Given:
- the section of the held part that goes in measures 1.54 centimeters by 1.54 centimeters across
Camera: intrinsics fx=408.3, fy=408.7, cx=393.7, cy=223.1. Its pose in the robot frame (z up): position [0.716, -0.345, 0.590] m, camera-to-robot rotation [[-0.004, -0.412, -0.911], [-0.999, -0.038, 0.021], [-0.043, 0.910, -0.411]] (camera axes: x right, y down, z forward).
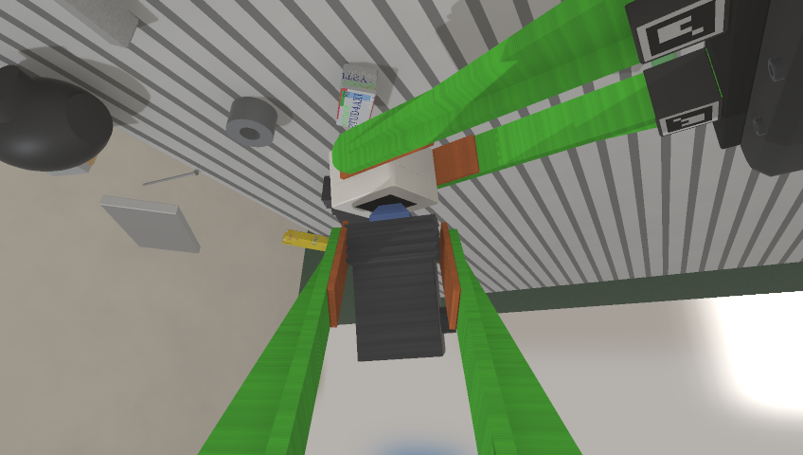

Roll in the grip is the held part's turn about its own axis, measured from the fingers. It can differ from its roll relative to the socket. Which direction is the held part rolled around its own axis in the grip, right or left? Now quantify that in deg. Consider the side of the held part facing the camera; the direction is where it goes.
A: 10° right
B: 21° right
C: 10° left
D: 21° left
C
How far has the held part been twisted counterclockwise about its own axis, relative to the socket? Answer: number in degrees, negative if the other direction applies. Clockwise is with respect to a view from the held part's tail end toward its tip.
-26
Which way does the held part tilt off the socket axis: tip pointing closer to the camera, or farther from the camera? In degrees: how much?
closer, 3°
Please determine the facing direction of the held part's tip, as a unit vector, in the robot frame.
[0.20, 0.12, -0.97]
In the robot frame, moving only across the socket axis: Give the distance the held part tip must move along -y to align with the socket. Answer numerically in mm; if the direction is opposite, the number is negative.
-2.1
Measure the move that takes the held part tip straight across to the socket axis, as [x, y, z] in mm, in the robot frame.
[-1.9, 2.1, 0.0]
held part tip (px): [391, 207]
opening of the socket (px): [386, 205]
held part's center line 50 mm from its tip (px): [402, 337]
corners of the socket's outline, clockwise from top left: [356, 206], [390, 195], [415, 204], [382, 214]
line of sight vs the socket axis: 72°
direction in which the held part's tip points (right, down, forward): [-0.08, -0.97, 0.22]
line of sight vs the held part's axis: 75°
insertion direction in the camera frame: [-0.09, -0.96, 0.27]
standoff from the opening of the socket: 1.6 mm
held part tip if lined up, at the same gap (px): [386, 209]
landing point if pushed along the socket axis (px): [391, 203]
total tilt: 3°
